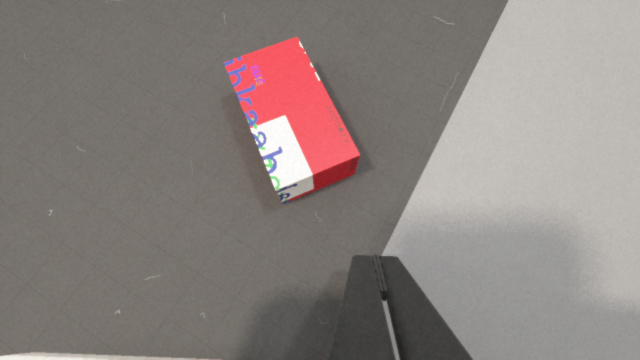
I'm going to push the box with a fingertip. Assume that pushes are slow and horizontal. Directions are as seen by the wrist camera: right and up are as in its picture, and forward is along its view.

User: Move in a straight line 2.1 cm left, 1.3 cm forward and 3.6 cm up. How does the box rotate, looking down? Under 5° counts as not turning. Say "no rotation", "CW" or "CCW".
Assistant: no rotation

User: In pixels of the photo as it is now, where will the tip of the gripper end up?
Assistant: [315, 158]

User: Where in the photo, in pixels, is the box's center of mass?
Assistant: [290, 119]
